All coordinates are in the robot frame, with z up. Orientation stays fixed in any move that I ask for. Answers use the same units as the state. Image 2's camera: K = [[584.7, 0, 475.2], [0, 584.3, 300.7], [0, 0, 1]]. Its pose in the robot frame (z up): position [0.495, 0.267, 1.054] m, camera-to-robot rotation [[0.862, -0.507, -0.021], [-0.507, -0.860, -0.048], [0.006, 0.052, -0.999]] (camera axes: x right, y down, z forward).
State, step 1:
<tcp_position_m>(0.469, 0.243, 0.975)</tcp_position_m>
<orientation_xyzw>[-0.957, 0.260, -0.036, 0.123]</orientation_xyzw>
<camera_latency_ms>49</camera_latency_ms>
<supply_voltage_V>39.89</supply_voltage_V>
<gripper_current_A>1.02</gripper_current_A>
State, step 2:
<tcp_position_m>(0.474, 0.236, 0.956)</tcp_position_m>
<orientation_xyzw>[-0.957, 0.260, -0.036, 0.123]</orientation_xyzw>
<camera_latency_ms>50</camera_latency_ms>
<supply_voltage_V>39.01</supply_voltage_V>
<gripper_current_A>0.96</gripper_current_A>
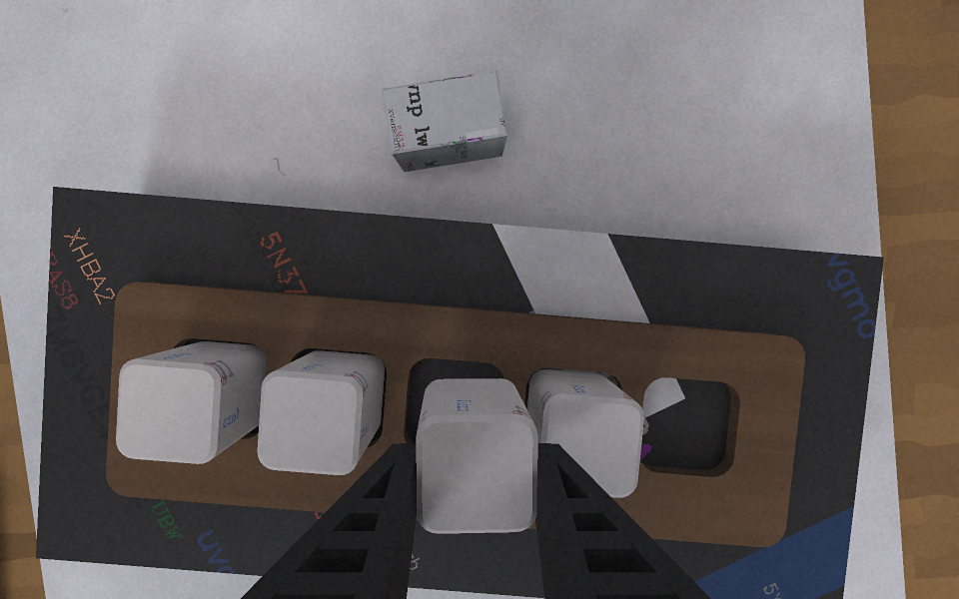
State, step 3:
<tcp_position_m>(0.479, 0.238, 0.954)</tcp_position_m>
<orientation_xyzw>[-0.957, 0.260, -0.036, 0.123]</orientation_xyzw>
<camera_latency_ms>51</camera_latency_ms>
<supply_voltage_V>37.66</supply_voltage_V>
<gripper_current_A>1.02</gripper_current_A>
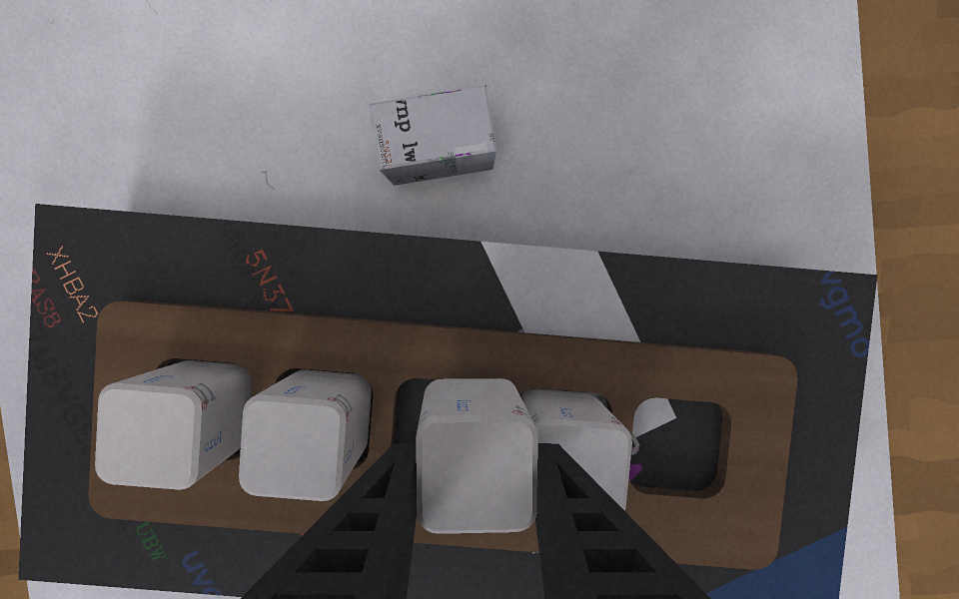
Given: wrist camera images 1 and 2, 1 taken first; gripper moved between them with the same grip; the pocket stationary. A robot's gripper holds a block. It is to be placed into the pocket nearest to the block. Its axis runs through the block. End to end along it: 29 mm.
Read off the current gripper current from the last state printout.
1.02 A
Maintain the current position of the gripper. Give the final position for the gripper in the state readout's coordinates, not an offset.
(0.479, 0.238, 0.954)
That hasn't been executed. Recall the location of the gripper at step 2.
(0.474, 0.236, 0.956)
